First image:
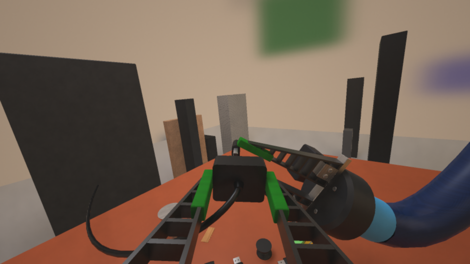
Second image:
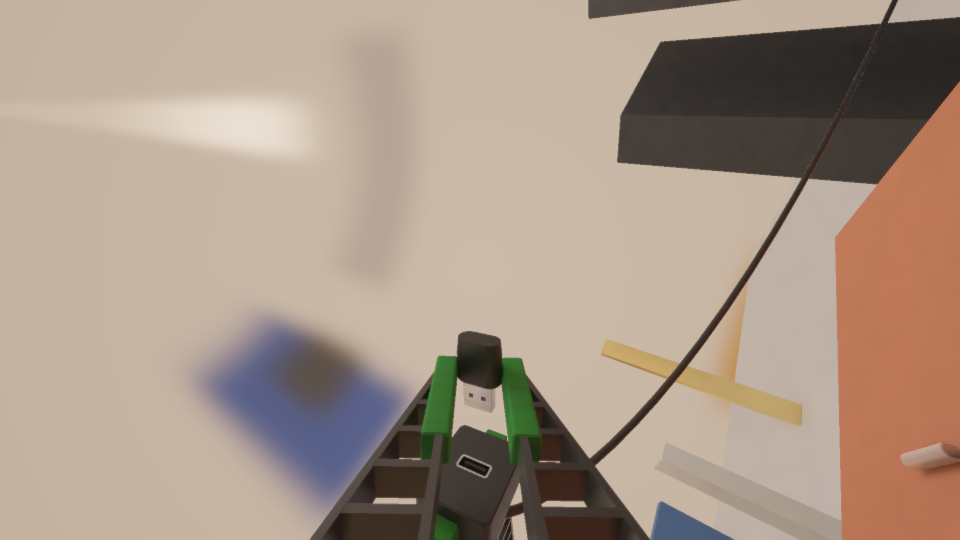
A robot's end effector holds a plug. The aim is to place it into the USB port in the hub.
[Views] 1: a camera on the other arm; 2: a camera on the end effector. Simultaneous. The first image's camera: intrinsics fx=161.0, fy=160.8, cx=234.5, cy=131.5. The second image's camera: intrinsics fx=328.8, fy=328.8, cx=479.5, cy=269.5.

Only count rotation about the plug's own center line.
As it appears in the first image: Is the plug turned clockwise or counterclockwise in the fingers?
Counterclockwise
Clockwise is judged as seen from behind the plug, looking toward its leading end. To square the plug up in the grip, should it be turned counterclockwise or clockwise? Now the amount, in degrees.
26° counterclockwise
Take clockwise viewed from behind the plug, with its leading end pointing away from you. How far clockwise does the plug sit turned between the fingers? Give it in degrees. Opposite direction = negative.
26
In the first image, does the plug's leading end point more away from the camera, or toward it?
Toward
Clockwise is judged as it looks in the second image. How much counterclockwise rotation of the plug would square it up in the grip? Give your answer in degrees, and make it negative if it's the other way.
26
